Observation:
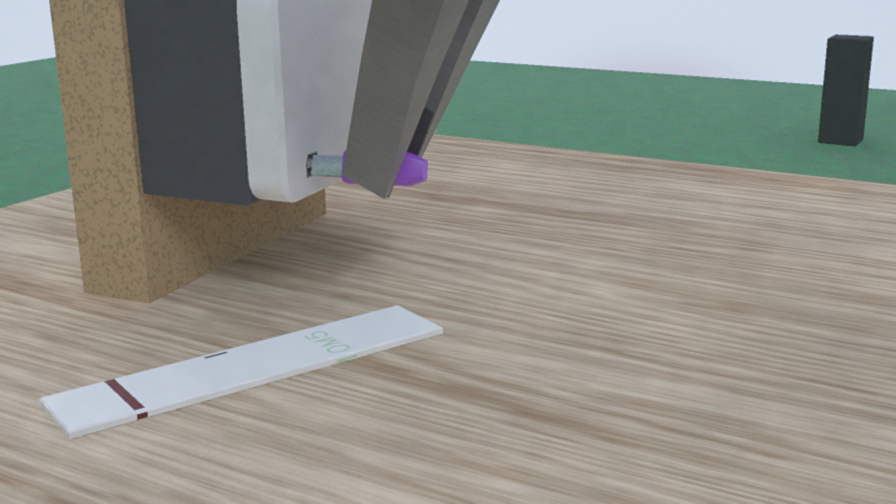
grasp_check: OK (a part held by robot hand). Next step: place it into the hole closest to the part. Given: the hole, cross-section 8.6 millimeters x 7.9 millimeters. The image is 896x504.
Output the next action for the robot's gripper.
Swing the part's tail end 3° toward the bottom of the picture and 10° to the near side, pivoting on its tip. Roll it 19° counterclockwise, as seen from its tail end. Shift the part 2 mm to the far side. Then guide it straight in.
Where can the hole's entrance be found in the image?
(312, 164)
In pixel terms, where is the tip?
(315, 165)
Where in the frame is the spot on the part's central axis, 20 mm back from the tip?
(367, 167)
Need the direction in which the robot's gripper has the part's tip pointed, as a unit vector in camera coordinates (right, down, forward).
[-0.97, -0.06, 0.23]
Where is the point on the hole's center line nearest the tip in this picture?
(317, 164)
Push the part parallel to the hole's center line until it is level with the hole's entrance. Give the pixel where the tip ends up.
(310, 165)
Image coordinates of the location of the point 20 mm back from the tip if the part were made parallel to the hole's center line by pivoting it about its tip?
(363, 170)
